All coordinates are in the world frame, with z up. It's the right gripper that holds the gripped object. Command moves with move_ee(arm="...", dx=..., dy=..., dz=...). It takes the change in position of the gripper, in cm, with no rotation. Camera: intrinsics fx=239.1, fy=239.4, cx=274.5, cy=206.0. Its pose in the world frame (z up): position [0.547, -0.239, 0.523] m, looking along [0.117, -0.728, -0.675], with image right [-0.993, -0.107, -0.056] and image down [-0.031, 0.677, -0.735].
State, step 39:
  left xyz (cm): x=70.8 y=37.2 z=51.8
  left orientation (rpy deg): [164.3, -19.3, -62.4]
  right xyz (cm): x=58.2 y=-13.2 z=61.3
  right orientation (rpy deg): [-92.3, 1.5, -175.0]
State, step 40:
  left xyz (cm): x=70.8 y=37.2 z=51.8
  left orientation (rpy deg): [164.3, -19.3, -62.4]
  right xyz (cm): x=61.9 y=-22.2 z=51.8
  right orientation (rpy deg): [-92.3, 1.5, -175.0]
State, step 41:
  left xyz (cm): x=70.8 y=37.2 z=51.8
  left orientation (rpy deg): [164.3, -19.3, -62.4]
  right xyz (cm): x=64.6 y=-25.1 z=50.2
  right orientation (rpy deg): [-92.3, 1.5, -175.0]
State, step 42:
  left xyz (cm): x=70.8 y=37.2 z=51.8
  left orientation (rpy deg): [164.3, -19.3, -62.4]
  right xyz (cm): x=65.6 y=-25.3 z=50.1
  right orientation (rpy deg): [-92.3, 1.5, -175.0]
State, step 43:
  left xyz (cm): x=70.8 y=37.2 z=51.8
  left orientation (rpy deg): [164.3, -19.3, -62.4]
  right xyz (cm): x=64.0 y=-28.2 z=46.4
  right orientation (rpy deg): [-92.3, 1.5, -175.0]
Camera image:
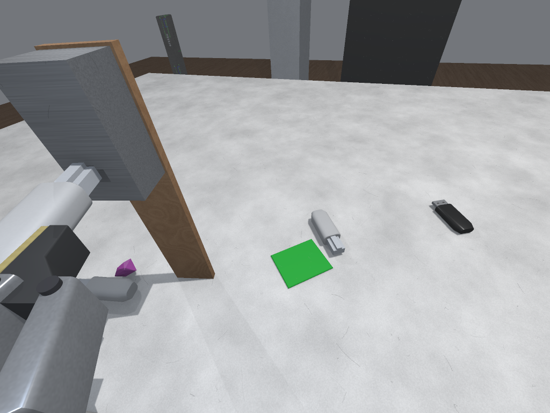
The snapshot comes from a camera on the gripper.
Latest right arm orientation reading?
[-92.3, 1.5, -175.0]
